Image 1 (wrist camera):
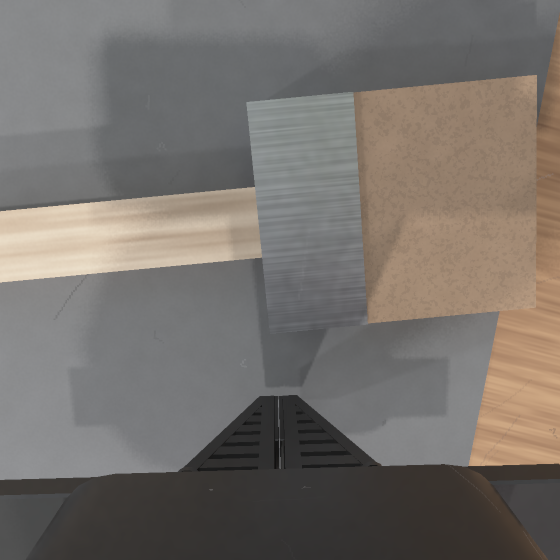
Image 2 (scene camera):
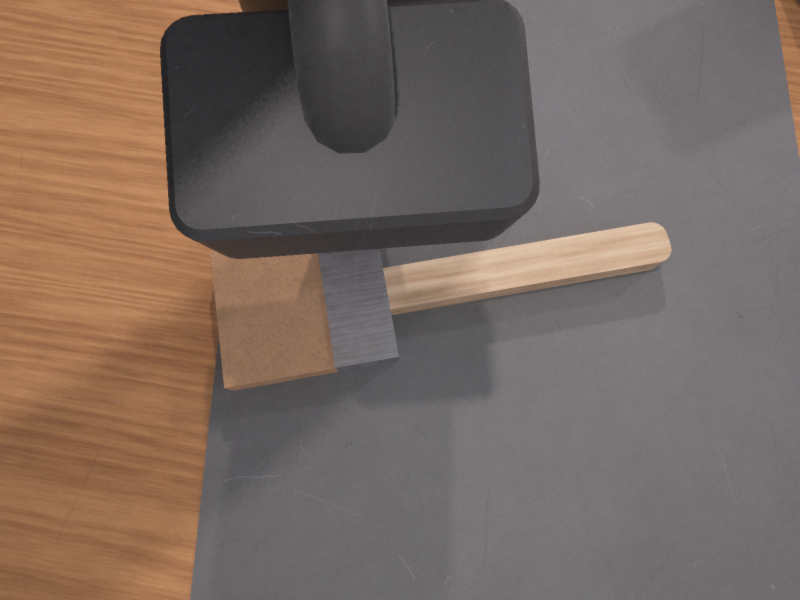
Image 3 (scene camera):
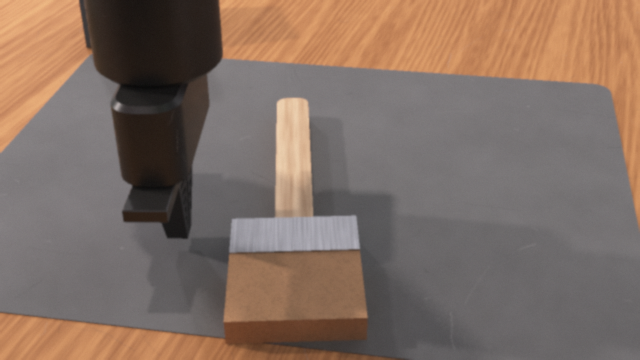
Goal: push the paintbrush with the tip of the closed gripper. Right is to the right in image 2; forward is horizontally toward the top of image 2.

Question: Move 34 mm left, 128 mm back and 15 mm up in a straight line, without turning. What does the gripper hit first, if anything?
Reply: The paintbrush
